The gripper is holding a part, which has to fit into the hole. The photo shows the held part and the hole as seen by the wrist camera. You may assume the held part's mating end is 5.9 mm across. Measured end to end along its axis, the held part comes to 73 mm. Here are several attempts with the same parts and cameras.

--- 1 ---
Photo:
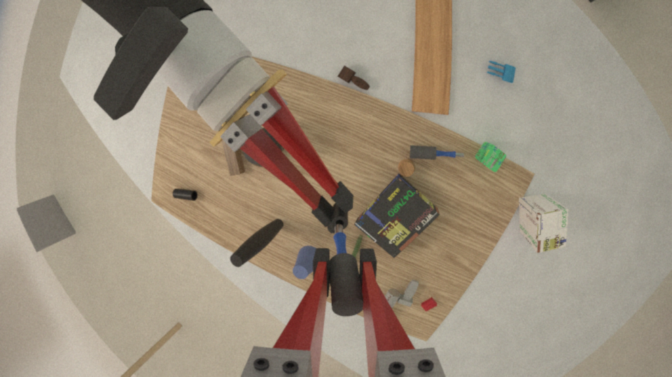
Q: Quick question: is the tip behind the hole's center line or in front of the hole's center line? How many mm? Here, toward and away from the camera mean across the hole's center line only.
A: In front, 9.9 mm

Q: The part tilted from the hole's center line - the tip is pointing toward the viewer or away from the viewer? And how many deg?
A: Toward, 1°

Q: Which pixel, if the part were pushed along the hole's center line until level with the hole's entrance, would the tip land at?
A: (339,212)

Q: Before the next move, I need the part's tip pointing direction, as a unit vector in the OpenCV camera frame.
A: [-0.07, -0.48, 0.87]

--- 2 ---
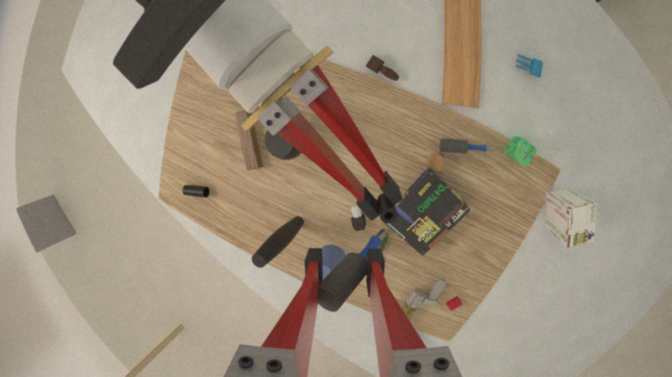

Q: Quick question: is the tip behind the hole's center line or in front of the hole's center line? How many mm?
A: Behind, 5.2 mm

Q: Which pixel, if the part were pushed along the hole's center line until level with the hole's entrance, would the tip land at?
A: (381,223)

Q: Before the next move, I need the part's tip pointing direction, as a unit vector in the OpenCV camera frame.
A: [0.53, -0.40, 0.74]

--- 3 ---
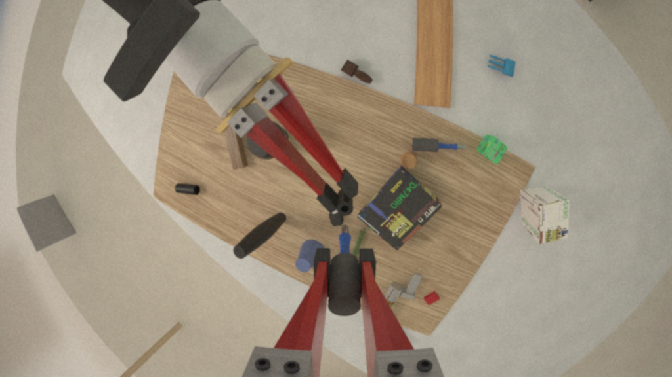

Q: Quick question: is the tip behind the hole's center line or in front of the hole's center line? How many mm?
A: 0.0 mm

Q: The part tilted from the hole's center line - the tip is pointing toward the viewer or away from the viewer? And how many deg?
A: 0°

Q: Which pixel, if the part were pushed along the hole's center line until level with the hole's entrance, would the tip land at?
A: (345,209)

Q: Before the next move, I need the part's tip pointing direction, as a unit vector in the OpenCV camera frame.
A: [0.02, -0.46, 0.89]

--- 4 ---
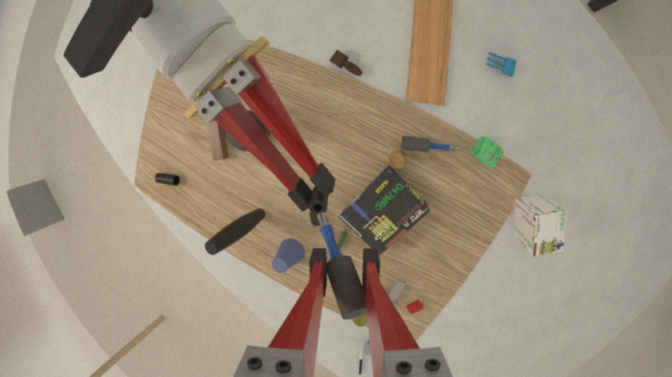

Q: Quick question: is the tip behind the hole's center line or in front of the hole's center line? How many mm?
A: In front, 1.4 mm

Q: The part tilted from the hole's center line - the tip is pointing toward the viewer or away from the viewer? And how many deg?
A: Toward, 19°

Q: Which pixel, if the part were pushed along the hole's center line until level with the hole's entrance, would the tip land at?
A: (322,206)

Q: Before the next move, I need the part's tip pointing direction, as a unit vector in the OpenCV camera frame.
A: [-0.31, -0.73, 0.61]

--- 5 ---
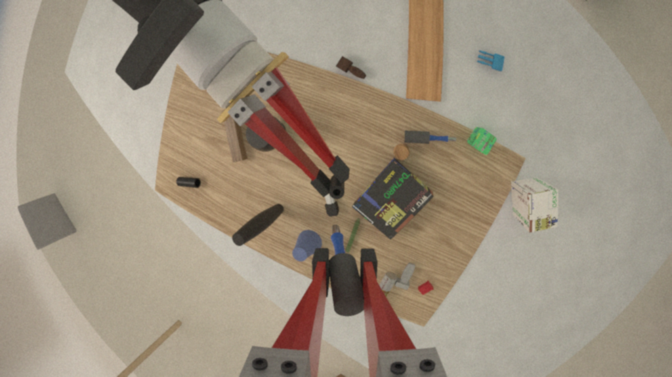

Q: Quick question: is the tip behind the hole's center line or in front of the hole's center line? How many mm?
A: Behind, 3.7 mm

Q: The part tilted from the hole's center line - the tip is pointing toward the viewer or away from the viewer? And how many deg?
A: Toward, 1°

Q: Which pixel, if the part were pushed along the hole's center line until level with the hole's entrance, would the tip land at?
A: (337,196)

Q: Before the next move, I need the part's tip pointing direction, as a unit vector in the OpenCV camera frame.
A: [-0.12, -0.48, 0.87]

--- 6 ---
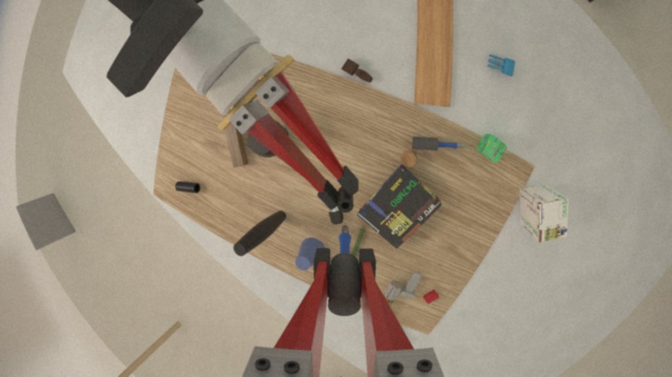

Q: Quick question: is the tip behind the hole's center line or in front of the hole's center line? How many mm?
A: Behind, 1.5 mm

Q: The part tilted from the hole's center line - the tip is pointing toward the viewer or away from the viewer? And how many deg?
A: 0°

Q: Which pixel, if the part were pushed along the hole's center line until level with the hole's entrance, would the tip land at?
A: (345,207)

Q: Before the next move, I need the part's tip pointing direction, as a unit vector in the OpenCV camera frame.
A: [0.02, -0.46, 0.89]

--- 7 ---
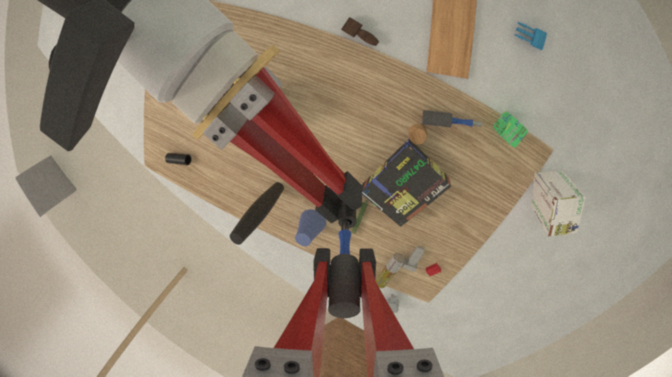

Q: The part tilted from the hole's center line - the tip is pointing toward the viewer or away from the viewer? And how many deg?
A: Away, 8°

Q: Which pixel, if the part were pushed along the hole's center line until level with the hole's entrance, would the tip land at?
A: (345,222)

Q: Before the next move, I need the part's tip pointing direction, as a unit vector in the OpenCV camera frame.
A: [0.02, -0.57, 0.82]
